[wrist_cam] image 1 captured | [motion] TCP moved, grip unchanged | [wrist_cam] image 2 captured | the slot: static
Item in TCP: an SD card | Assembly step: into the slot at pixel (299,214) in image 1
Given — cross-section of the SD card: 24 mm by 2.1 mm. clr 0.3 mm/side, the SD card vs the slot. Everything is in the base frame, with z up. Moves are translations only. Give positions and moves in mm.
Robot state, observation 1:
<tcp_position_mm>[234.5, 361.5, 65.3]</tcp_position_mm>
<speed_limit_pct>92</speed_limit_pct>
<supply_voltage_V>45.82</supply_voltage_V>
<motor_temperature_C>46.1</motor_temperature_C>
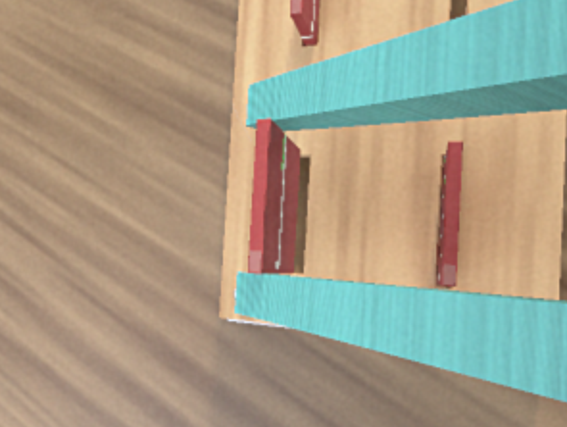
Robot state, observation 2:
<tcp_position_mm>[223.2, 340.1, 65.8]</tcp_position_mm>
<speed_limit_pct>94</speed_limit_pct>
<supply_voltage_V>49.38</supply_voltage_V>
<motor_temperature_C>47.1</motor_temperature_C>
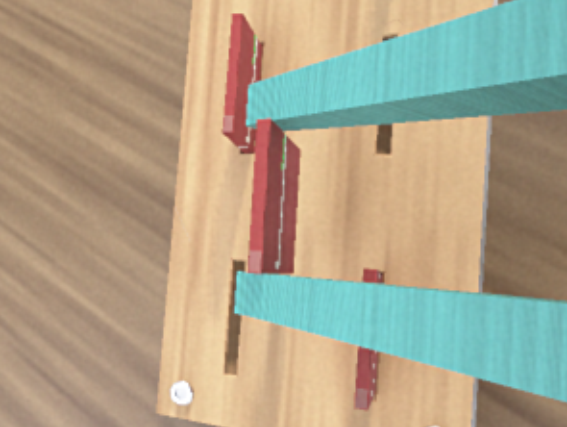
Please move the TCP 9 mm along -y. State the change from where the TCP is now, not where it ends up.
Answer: [0.0, -9.0, 0.0]
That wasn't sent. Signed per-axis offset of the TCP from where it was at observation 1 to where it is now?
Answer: [-11.3, -21.4, 0.5]
